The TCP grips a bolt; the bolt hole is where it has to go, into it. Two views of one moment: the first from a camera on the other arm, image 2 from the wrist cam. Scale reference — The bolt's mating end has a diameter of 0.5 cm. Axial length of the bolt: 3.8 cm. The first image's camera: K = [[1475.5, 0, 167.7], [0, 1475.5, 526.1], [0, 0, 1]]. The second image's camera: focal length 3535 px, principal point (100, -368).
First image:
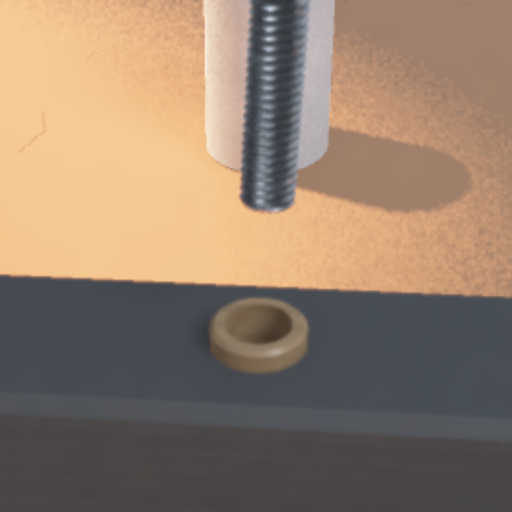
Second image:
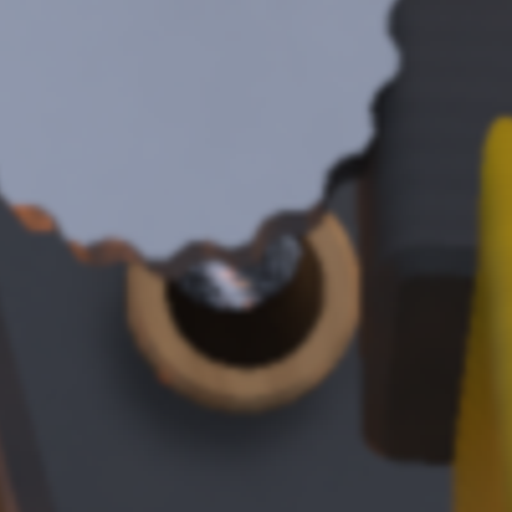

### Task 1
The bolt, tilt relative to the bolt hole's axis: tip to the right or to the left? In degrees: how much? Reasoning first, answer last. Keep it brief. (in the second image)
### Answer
Tip at (232, 238)
30 mm back along its center line: (181, 78)
If it were straight, that would be at (297, 87)
The difference has a component of 115.4 px to the left
At about 36.44 px/mm, that's 115.4 / 36.44 = 3.2 mm
Its top leans asin(3.2 / 30) = 6° that way, so its tip points to the right
Answer: 6 degrees right
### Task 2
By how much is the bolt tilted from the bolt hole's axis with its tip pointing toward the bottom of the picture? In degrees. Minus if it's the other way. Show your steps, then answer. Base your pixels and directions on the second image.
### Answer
Tip at (232, 238)
30 mm back along its center line: (181, 78)
If it were straight, that would be at (297, 87)
The difference has a component of 9.8 px toward the top of the picture
At about 36.19 px/mm, that's 9.8 / 36.19 = 0.3 mm
Its top leans asin(0.3 / 30) = 1° that way, so its tip points toward the bottom of the picture
Answer: 1
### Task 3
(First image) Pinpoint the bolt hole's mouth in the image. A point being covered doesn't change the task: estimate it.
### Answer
(258, 323)
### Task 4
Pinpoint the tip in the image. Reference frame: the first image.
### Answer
(267, 201)
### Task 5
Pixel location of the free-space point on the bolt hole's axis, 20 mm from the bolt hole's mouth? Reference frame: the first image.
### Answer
(261, 126)
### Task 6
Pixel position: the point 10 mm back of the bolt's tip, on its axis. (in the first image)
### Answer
(274, 90)
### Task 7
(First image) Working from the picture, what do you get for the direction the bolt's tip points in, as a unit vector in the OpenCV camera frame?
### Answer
[-0.02, 0.78, 0.62]
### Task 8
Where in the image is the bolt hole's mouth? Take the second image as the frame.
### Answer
(244, 287)
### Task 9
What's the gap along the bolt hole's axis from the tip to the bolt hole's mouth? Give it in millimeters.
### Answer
12.2 mm
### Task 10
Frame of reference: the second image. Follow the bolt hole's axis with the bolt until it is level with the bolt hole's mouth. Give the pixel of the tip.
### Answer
(213, 282)
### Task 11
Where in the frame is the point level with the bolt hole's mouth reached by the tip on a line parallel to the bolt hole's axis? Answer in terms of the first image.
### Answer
(265, 317)
